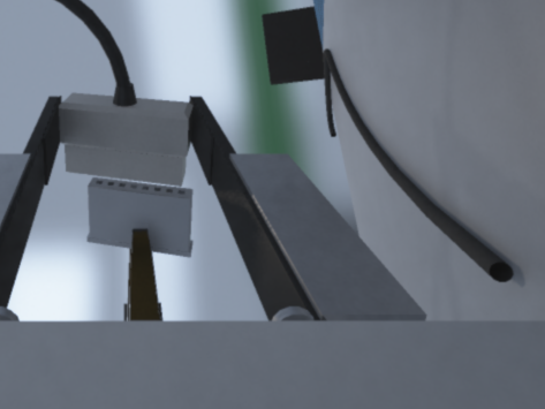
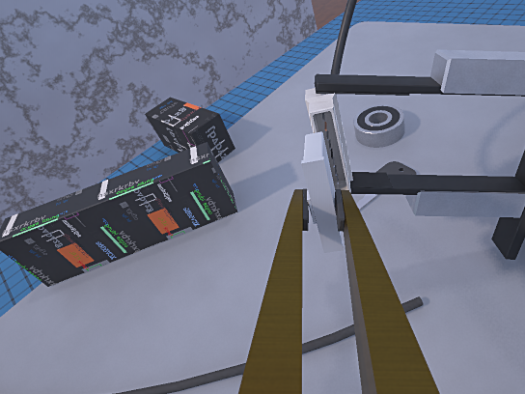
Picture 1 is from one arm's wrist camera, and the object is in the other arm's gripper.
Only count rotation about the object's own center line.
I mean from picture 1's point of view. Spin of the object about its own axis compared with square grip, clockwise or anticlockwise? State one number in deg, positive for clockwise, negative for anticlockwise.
+14
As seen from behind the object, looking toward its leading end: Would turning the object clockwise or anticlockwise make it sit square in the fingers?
clockwise
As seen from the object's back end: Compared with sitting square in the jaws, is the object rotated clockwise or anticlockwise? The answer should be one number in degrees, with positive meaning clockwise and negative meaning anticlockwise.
-14
